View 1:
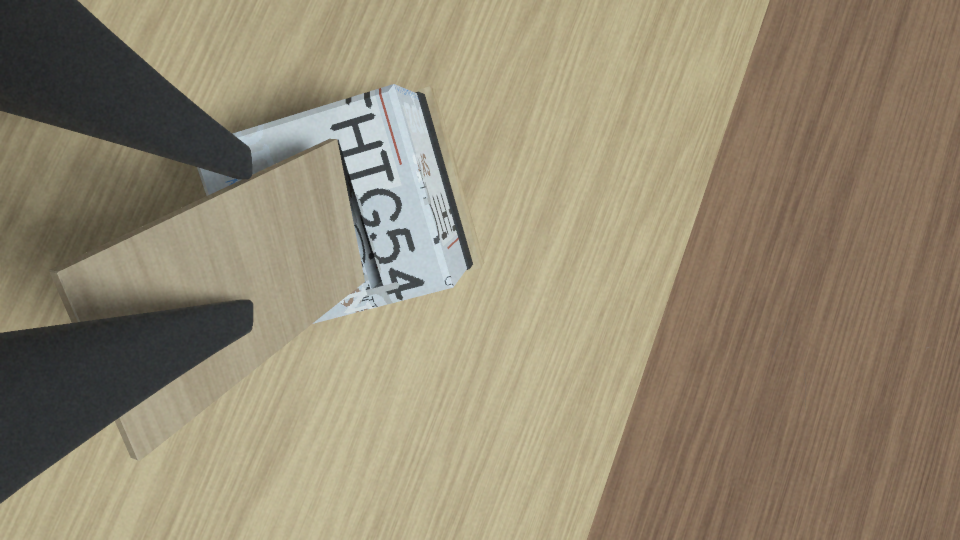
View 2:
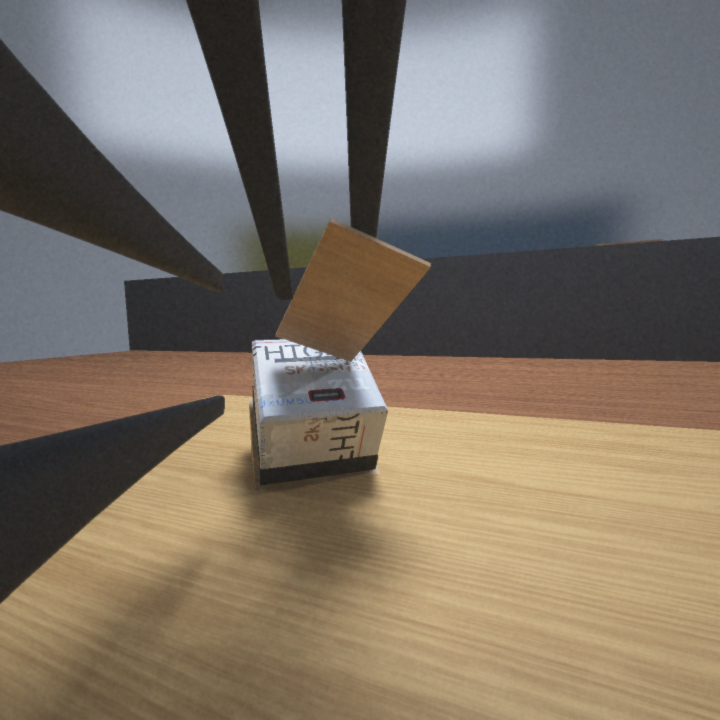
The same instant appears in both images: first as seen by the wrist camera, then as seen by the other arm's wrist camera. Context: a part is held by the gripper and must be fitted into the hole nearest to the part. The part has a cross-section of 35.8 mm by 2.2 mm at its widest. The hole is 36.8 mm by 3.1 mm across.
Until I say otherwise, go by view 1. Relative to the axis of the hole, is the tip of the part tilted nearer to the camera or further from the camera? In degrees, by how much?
Nearer, 25°

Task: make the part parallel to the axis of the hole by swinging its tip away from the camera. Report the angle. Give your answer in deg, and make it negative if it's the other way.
+25

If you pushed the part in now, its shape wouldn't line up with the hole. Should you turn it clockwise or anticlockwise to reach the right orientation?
Turn it anticlockwise.

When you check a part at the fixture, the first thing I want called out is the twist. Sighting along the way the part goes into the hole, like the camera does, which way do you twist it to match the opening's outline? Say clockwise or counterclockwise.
counterclockwise

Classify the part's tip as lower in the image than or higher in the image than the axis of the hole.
Higher

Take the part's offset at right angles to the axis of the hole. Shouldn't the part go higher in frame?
No

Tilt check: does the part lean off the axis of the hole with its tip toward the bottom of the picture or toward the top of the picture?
Up
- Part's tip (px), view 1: (348, 213)
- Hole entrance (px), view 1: (355, 215)
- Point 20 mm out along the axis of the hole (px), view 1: (327, 224)
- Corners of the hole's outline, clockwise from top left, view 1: (326, 142), (338, 139), (383, 285), (371, 288)
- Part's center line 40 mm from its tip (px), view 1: (220, 294)
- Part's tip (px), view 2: (314, 347)
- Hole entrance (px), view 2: (315, 358)
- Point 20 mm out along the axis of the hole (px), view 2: (319, 320)
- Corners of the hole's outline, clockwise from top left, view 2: (274, 358), (353, 354), (355, 358), (274, 362)
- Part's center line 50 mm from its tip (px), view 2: (361, 275)
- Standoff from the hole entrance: 5.7 mm
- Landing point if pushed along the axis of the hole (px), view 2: (313, 358)
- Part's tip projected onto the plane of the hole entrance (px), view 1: (355, 211)

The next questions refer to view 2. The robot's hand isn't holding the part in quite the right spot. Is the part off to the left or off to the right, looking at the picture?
It's off to the left.
